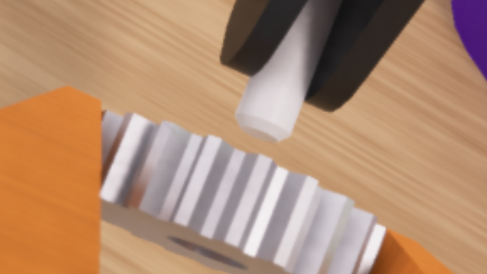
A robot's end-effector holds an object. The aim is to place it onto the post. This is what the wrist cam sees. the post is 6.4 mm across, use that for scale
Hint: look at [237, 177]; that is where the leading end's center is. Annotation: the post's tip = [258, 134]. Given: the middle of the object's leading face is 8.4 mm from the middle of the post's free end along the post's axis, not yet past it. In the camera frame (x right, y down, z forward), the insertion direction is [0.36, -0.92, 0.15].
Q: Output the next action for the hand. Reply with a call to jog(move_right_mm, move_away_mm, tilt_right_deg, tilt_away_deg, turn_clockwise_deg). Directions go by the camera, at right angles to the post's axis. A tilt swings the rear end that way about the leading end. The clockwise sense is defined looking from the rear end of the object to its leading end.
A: jog(0.4, 17.8, 1, 0, 0)
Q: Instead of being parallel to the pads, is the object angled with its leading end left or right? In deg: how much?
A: 0 degrees
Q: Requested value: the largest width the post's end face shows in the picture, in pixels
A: 40
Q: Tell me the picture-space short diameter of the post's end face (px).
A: 8
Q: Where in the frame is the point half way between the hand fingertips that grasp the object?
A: [214, 221]
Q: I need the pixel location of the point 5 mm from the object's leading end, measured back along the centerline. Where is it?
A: [217, 228]
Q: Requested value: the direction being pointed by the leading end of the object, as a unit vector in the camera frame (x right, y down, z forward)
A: [0.37, -0.92, 0.14]
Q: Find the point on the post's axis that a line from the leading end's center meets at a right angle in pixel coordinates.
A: [231, 205]
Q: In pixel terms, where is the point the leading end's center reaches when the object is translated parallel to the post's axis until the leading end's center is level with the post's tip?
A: [270, 94]
